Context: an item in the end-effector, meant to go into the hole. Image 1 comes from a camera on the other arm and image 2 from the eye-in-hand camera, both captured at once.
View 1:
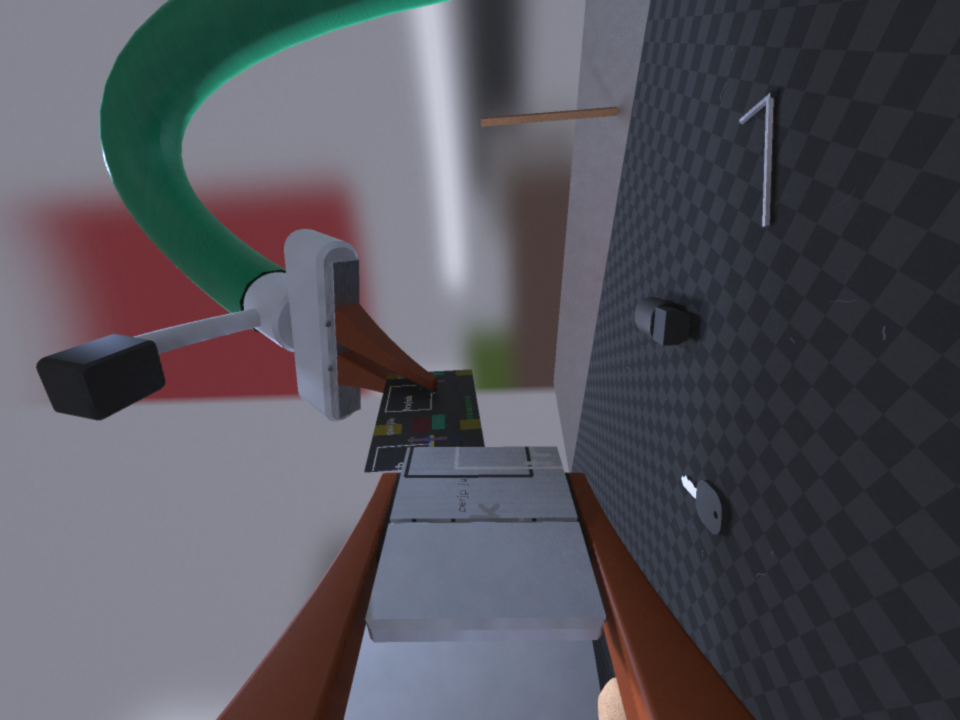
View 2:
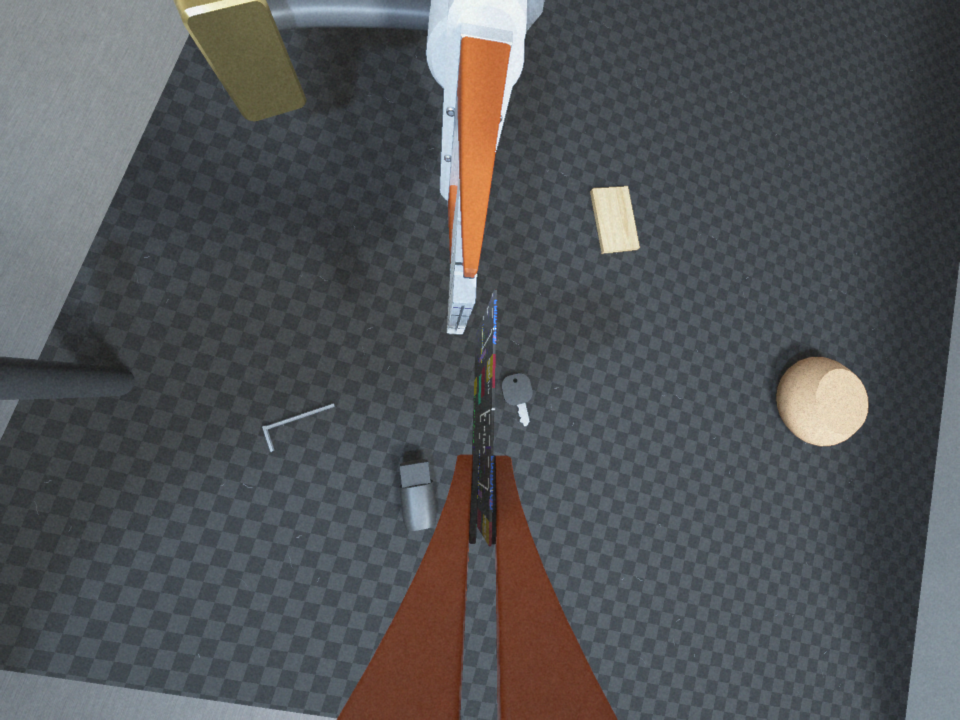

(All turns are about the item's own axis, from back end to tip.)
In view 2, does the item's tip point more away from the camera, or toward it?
Away
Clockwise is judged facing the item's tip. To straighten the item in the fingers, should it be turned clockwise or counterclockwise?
Clockwise
